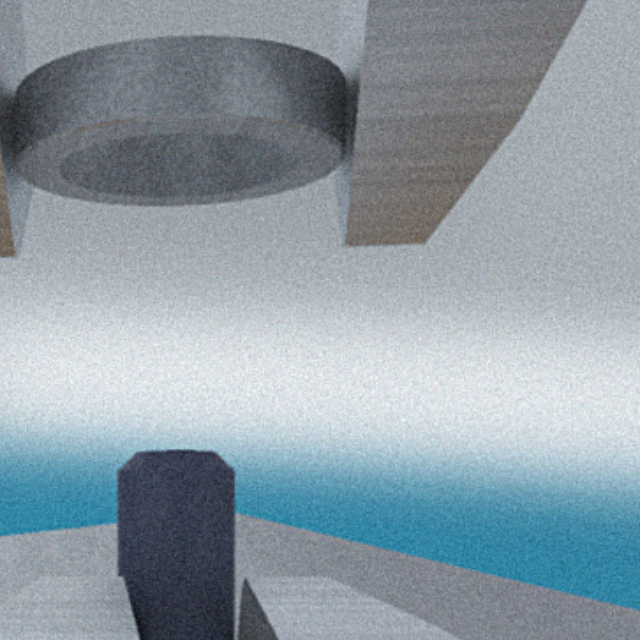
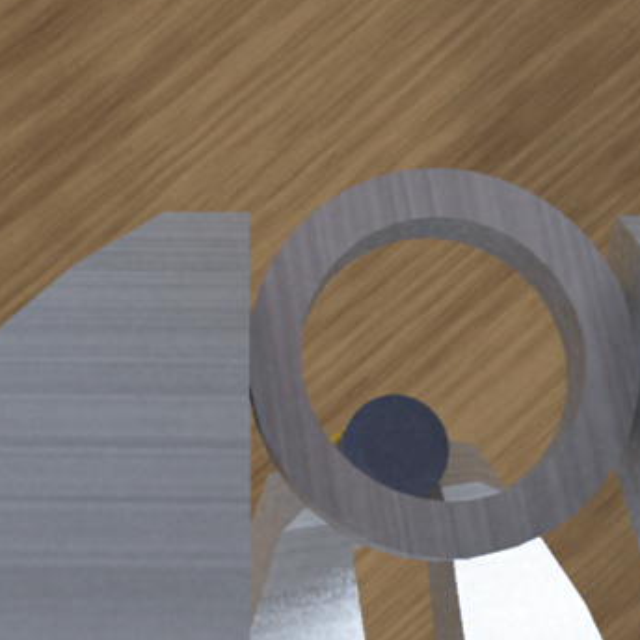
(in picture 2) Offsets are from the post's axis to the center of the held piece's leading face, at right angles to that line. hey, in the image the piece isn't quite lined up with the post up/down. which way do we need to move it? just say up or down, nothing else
down
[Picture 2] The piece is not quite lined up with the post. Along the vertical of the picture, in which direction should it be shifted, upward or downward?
Downward
